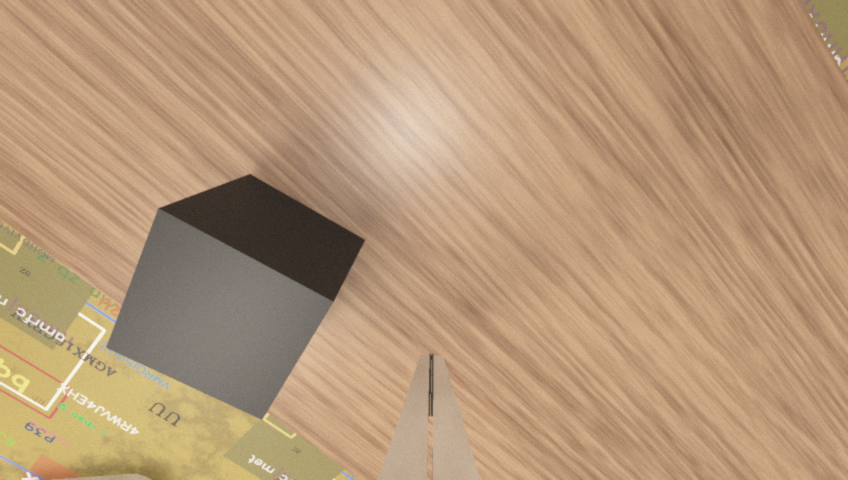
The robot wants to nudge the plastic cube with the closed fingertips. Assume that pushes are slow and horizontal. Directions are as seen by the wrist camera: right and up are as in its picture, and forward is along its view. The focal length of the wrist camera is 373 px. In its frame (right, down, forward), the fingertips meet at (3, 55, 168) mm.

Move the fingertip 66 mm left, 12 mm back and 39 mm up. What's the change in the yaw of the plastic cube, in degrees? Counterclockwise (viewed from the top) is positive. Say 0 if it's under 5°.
0
